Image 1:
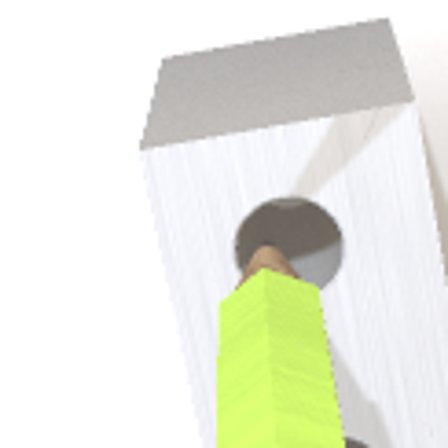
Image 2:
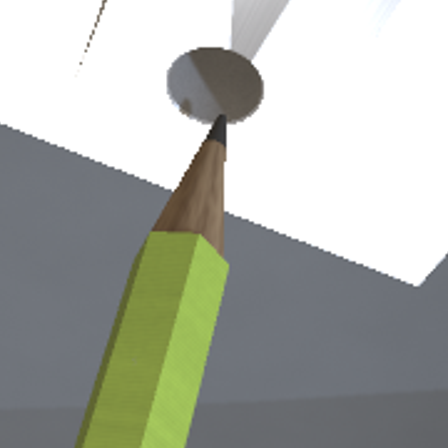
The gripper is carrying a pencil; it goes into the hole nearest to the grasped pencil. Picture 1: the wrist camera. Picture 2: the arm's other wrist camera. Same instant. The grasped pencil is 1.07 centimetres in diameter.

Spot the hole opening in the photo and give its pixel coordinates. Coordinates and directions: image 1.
(289, 250)

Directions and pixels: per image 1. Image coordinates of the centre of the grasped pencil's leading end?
(266, 243)

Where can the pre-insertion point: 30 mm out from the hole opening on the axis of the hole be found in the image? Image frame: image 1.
(293, 364)

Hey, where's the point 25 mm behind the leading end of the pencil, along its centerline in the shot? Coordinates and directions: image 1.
(273, 326)

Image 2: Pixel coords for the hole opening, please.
(214, 87)

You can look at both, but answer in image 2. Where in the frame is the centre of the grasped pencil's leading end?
(222, 117)

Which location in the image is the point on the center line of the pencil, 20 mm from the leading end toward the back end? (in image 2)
(188, 235)

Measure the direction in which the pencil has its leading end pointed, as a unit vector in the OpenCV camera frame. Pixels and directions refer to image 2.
[0.24, -0.74, 0.63]

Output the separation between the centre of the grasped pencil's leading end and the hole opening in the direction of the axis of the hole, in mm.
2.2

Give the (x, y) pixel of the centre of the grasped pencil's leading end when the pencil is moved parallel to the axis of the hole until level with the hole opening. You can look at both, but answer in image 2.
(224, 105)

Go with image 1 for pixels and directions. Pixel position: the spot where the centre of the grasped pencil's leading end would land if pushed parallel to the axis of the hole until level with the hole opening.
(266, 236)

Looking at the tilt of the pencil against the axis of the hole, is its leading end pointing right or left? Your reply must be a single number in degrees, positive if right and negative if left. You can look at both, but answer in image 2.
2

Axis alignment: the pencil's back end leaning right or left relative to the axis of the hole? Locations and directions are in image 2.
left

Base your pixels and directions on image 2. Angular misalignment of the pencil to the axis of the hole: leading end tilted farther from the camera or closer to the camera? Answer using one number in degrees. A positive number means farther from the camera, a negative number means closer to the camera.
-1

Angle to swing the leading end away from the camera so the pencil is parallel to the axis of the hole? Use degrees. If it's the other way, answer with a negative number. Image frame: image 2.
1

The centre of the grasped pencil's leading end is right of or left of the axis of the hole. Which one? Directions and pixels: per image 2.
right

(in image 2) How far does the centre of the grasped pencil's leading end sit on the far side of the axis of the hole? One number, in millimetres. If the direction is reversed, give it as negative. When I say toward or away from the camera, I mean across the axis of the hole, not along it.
2.4

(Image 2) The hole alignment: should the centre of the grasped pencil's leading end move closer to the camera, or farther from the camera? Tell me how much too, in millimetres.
2.4 mm closer

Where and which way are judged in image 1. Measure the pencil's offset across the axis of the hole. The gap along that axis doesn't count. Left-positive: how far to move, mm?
-2.5 mm

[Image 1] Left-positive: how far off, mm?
2.5 mm
